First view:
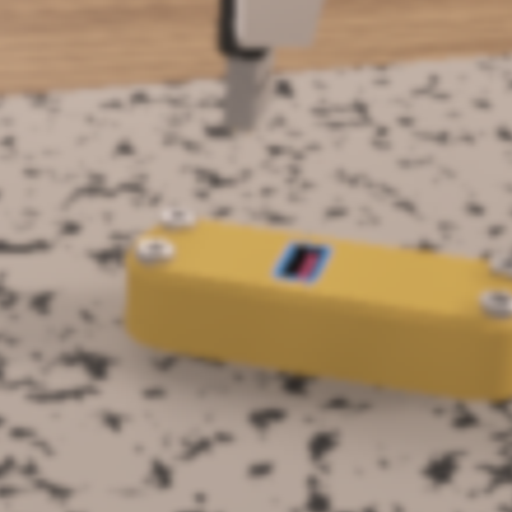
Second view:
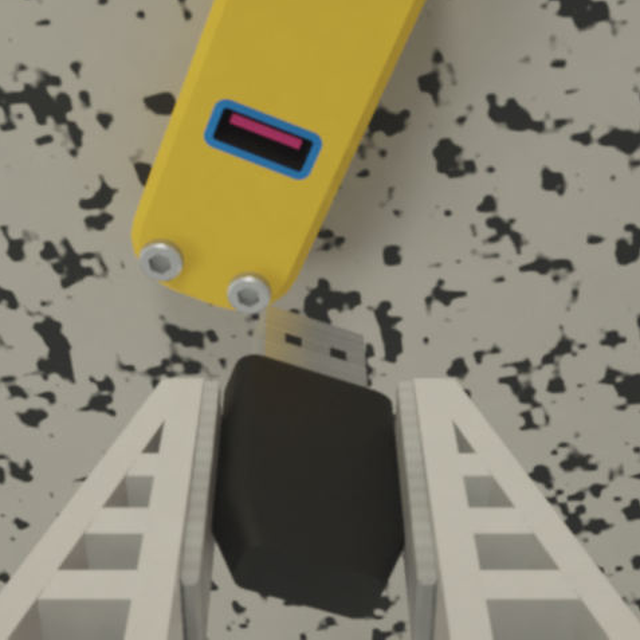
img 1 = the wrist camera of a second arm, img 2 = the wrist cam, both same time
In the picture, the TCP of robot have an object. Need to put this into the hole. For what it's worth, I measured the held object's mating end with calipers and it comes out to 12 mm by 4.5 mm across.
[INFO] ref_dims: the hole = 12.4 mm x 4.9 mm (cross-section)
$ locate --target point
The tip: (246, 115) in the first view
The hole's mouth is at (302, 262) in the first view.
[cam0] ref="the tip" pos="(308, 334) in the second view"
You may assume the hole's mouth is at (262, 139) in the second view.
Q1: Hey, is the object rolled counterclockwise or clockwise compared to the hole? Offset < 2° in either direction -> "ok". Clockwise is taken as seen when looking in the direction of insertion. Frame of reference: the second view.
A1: ok
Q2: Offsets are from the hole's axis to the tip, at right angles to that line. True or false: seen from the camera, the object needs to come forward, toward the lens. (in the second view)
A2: True
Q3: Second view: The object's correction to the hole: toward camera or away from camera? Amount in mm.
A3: Toward camera, 9.5 mm.
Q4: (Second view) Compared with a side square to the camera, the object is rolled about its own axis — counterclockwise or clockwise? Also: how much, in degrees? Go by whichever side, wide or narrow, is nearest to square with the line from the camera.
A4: 21° clockwise
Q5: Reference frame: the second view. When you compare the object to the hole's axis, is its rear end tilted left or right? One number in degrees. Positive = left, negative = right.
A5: -4
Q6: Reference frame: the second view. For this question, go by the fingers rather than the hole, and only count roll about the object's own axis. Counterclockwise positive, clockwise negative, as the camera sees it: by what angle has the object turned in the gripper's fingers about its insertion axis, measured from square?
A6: -21°
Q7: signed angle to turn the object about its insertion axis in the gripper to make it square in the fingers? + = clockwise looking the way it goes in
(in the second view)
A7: -21°
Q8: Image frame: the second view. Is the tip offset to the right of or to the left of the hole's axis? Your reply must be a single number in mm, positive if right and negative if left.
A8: +10.0
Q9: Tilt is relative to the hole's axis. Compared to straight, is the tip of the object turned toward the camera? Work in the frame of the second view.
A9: No
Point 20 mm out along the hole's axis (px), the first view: (310, 142)
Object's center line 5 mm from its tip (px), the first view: (249, 83)
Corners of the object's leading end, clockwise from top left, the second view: (265, 302), (364, 334), (350, 364), (252, 334)
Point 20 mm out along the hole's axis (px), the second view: (243, 214)
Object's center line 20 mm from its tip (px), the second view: (308, 444)
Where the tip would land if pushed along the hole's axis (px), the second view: (325, 217)
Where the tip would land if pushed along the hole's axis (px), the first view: (238, 285)
